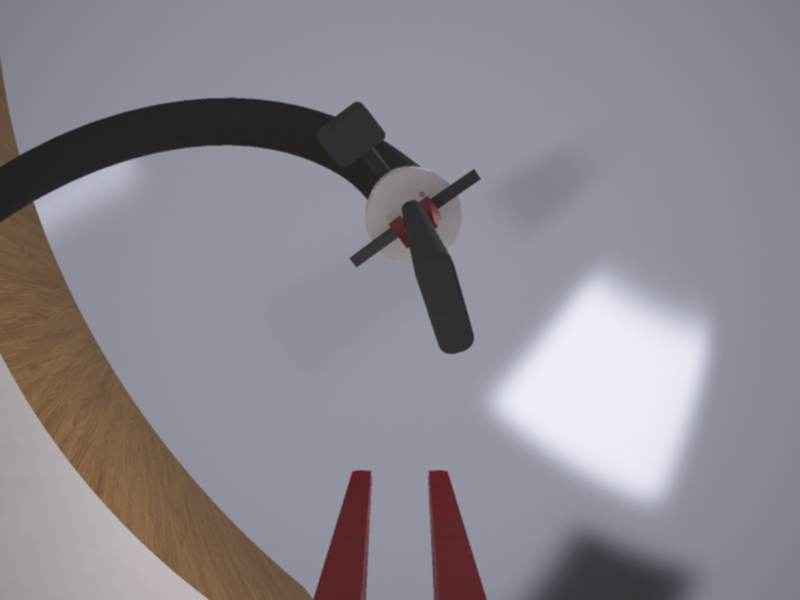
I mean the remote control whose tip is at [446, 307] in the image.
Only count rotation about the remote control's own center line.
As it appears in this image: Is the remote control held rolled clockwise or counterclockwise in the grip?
Clockwise
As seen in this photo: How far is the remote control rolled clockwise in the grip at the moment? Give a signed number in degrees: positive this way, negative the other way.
+18
